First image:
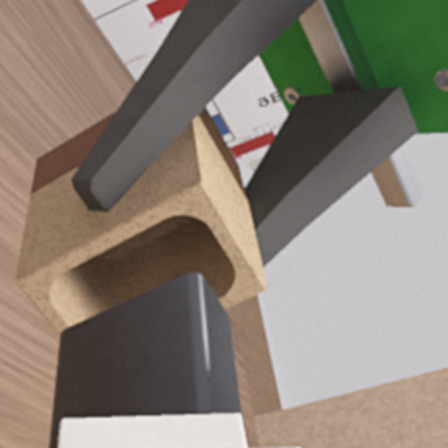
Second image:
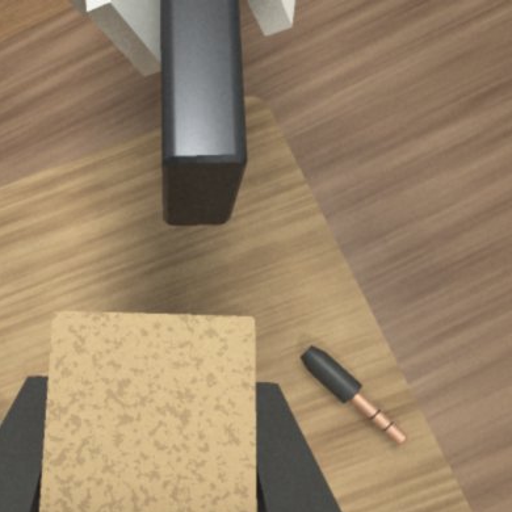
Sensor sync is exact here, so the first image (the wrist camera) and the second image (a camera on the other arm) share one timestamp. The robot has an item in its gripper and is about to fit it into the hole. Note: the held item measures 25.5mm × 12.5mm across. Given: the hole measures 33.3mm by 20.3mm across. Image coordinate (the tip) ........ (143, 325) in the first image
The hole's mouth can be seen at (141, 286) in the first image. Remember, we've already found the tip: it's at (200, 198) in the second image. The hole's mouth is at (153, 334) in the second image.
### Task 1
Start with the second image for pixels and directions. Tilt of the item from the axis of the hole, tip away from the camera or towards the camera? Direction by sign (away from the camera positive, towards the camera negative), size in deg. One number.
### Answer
-1.8
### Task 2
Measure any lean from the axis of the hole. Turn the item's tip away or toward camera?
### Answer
away
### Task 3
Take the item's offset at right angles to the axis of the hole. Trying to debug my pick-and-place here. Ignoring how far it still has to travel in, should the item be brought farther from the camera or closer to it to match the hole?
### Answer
Farther
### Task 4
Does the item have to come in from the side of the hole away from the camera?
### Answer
No
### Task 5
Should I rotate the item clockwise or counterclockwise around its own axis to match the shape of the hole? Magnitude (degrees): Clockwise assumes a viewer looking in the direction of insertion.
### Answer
counterclockwise, 1.3°
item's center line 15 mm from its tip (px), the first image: (144, 393)
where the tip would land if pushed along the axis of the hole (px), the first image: (141, 248)
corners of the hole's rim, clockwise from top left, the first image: (36, 286), (194, 202), (246, 286), (95, 358)
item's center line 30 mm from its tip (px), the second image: (195, 42)
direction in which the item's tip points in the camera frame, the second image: [0.00, 0.97, -0.23]
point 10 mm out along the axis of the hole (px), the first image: (142, 319)
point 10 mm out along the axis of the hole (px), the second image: (155, 276)
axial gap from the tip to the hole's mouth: 22.4 mm
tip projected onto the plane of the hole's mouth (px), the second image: (198, 332)
